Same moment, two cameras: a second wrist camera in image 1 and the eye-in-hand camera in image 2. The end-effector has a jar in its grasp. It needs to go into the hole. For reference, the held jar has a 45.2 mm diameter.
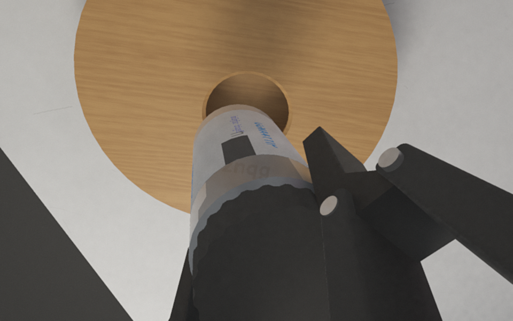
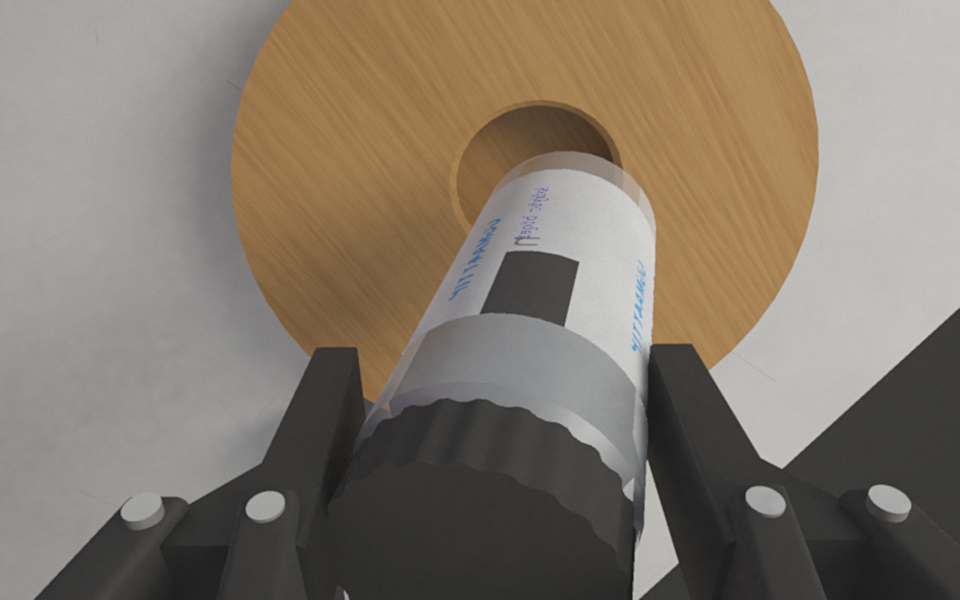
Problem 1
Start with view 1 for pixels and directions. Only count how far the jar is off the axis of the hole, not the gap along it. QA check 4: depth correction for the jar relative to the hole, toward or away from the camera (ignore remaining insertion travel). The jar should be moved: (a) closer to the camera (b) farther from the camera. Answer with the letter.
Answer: a

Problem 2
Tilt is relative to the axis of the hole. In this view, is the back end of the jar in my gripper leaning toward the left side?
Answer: No

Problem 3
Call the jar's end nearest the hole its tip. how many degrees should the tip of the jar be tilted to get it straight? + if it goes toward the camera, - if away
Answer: +11°

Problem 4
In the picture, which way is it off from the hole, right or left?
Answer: left
